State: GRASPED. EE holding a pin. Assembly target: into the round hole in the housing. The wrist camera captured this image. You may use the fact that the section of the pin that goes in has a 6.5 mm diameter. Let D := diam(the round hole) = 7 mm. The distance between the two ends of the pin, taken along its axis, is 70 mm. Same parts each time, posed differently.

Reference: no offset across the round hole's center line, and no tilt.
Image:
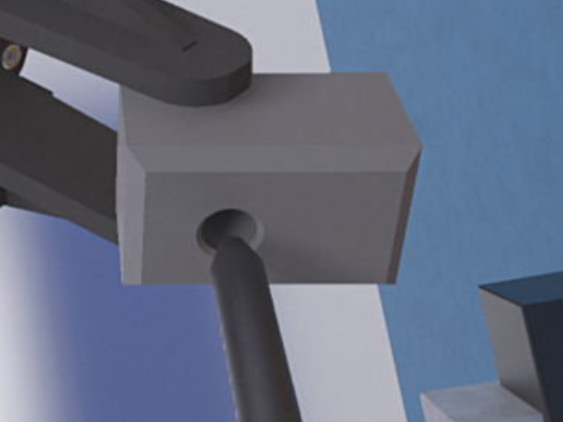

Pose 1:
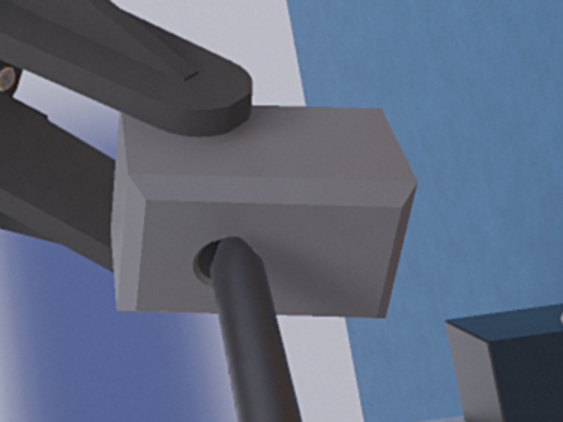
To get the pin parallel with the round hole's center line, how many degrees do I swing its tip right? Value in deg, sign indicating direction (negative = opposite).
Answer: 0
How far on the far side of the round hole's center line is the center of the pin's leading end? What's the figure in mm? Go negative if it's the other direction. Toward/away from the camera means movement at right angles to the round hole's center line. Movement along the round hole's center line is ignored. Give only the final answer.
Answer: -4
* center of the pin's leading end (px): [232, 246]
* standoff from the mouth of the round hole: 2 mm

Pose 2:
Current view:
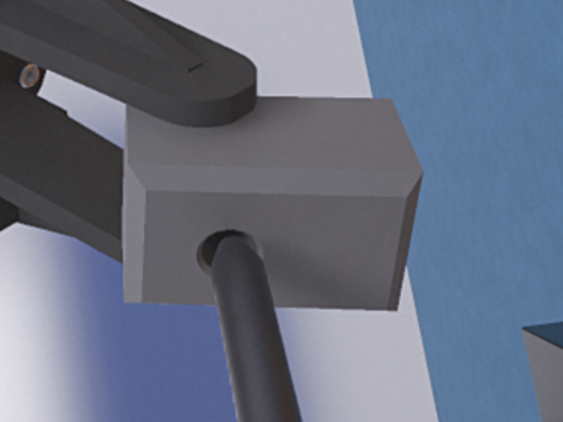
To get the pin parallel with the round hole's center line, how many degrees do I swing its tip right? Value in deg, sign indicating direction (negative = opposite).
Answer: 2
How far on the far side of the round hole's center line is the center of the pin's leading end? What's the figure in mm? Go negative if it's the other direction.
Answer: -3
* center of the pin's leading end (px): [232, 246]
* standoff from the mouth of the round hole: 2 mm

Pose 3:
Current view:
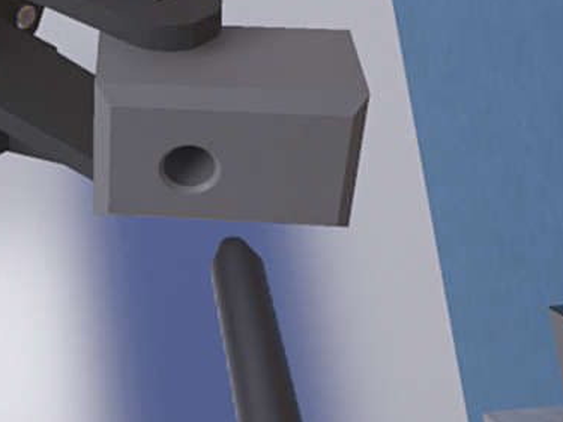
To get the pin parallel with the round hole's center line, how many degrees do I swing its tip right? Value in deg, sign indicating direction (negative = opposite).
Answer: 5
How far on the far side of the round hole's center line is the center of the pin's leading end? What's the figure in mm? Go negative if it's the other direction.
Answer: 1
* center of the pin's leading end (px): [232, 246]
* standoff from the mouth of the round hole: 14 mm

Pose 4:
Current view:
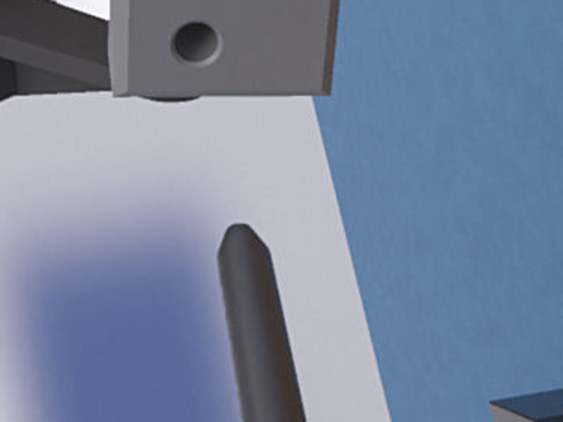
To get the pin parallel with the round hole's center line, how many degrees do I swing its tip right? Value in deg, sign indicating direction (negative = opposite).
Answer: -4
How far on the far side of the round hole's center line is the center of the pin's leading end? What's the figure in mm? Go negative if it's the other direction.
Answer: 5
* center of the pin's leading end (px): [239, 232]
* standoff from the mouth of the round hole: 44 mm

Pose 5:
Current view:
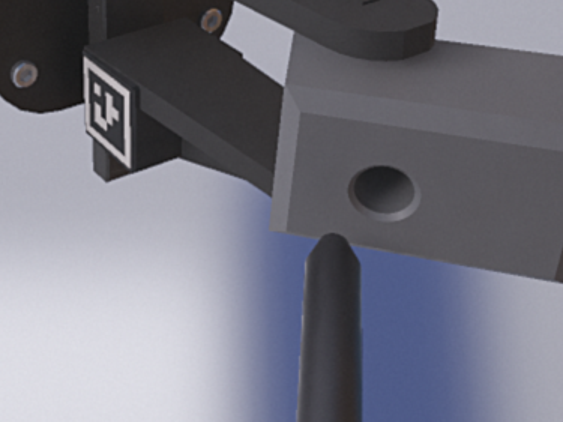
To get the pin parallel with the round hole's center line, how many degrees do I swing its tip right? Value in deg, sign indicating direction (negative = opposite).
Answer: 2
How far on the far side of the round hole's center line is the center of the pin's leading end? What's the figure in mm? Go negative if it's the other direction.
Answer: 5
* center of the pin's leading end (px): [333, 243]
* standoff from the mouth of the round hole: 4 mm

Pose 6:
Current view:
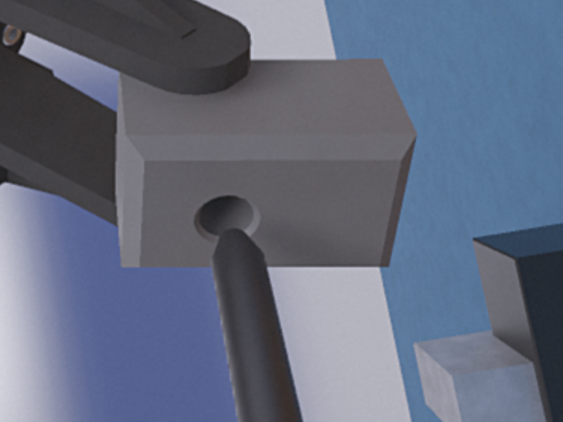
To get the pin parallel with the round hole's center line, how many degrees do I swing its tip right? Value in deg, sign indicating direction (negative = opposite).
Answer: 0
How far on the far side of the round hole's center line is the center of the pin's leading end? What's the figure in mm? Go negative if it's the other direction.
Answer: -2
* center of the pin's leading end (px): [233, 238]
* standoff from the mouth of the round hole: 5 mm

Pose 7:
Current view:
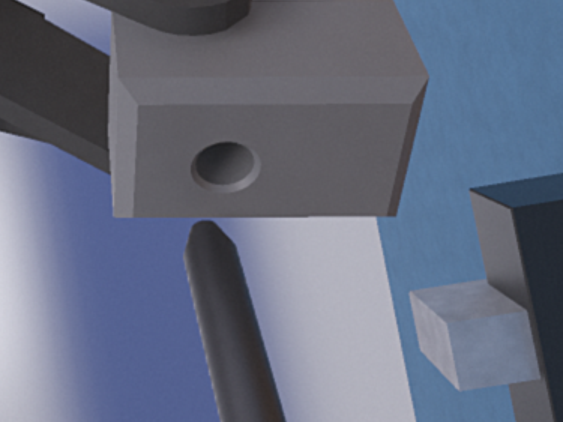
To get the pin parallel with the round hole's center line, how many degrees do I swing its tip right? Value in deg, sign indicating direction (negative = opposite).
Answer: 4
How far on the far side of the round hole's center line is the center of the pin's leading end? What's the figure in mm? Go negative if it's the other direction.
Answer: 7
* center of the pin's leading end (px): [204, 229]
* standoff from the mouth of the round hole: 3 mm
